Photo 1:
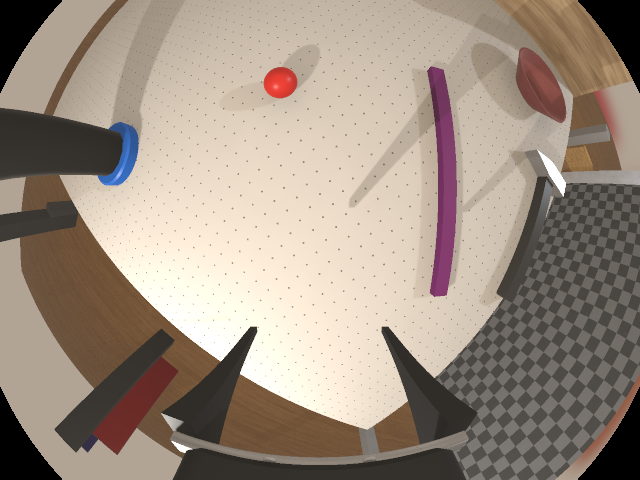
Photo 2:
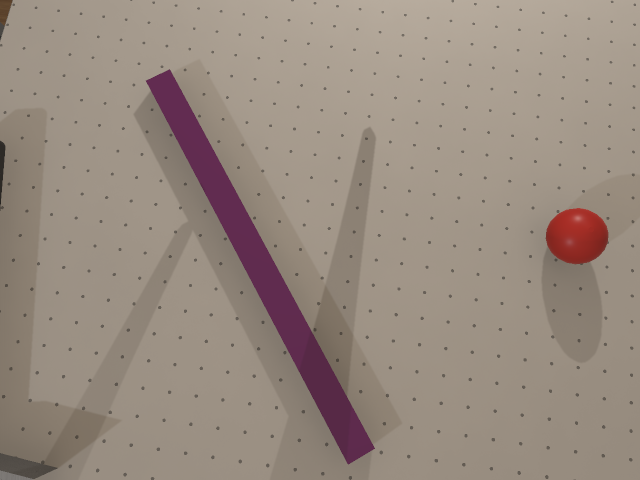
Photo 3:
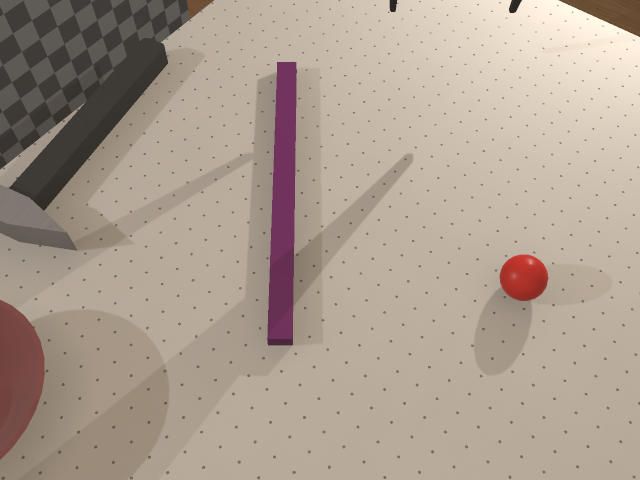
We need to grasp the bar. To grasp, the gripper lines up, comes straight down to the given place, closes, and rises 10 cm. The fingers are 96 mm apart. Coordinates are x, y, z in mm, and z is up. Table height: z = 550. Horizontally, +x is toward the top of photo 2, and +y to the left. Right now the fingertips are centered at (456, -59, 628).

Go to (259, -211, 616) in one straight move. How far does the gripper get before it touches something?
All the way
